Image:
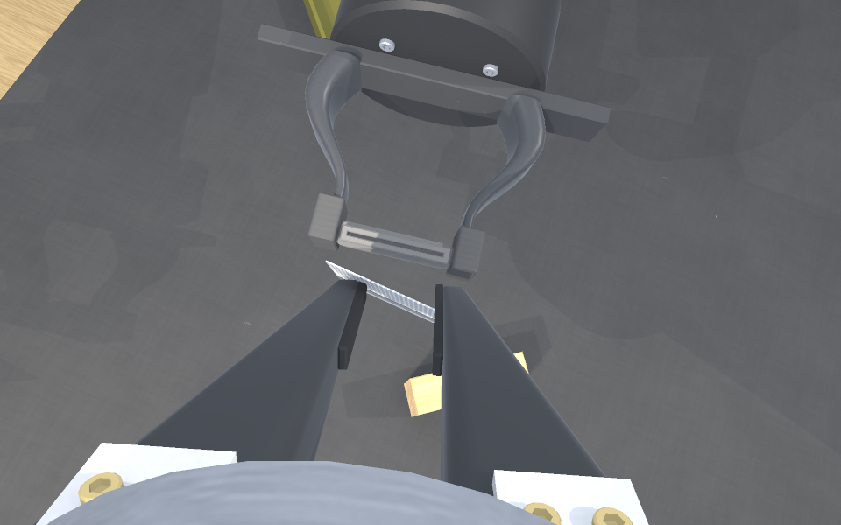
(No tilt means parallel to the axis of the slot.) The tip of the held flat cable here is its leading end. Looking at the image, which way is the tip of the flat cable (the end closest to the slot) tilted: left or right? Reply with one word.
right

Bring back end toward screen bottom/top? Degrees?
Toward screen bottom, 10°

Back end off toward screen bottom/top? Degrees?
Toward screen top, 10°

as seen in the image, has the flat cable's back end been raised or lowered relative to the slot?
it's been raised.

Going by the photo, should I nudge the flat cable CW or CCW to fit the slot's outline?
Nudge it 11° CCW.

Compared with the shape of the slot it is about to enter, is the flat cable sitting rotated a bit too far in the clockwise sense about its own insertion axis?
Yes

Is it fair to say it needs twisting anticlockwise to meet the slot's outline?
Yes

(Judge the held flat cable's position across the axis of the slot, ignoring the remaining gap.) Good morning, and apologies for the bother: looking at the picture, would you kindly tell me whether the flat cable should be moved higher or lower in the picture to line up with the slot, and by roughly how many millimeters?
Higher, by 17.1 mm

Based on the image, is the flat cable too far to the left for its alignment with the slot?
Yes

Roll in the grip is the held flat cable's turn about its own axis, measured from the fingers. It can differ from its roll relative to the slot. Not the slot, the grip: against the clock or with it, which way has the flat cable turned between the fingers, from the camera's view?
with

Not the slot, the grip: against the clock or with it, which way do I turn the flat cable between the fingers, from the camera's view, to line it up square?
against
